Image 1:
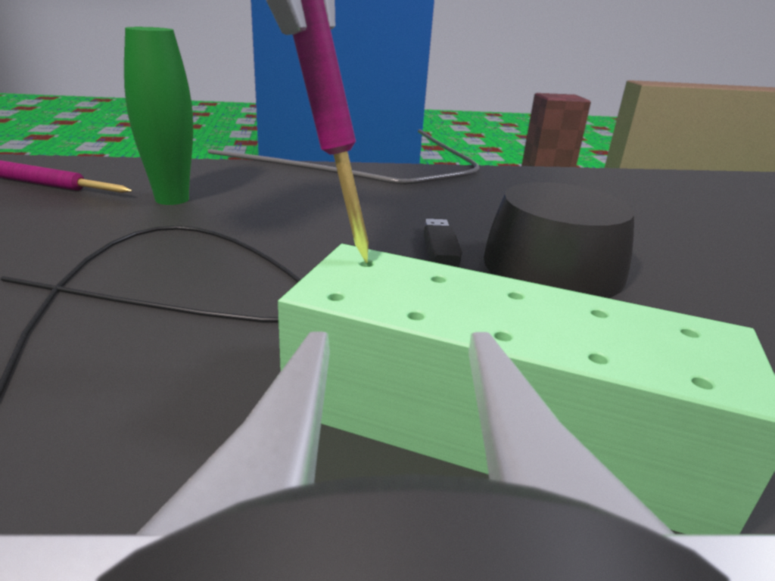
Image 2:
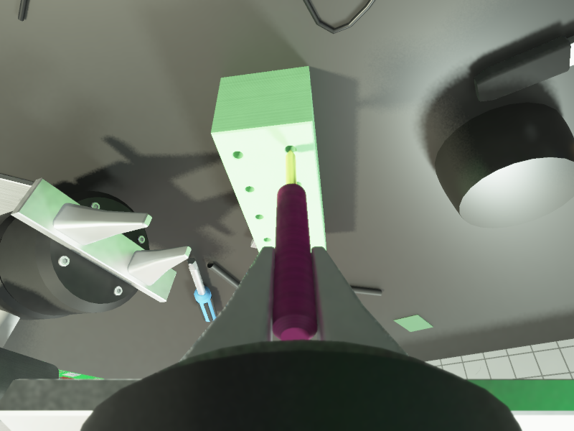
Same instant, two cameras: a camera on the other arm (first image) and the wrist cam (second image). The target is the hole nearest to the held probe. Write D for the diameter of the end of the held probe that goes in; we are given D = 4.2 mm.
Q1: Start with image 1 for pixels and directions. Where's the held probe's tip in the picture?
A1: [366, 262]
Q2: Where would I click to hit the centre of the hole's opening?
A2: [366, 263]
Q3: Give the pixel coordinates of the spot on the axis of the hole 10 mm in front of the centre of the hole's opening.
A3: [367, 233]
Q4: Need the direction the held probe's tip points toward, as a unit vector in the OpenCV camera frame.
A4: [0.21, 0.92, 0.34]
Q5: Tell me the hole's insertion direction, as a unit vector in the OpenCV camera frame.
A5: [-0.06, 0.87, 0.48]
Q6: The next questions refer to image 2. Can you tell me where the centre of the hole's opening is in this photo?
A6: [290, 149]
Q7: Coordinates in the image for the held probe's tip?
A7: [290, 150]
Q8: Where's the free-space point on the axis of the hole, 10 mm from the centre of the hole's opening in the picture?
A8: [290, 166]
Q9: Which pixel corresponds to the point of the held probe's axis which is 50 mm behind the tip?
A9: [292, 219]
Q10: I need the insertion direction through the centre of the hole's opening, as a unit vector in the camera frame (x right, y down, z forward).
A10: [0.00, -0.81, 0.58]
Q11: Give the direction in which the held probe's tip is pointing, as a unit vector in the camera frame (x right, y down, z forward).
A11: [0.00, -0.60, 0.80]
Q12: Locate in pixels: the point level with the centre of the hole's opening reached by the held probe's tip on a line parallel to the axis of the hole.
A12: [290, 149]
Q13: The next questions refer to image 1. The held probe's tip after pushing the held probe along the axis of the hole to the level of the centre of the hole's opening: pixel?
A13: [366, 263]
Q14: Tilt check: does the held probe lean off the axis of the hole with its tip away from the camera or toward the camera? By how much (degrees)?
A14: toward, 9°
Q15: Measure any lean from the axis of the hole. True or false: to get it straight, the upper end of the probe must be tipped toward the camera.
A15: True
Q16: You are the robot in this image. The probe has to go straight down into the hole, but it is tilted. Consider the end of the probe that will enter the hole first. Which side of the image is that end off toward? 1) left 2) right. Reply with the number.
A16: 2
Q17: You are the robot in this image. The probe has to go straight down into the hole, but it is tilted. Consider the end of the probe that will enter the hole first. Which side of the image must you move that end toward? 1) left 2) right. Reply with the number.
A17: 1
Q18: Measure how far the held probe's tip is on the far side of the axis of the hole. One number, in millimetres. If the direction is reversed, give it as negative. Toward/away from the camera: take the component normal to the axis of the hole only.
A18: 0
